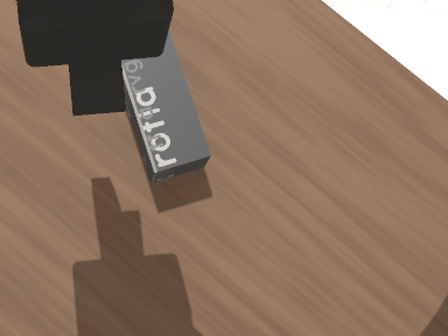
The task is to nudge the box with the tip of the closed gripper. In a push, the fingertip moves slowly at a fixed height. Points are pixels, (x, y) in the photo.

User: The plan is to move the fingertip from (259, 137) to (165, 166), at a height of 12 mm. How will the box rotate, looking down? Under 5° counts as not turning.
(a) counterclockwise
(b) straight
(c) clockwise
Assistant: c
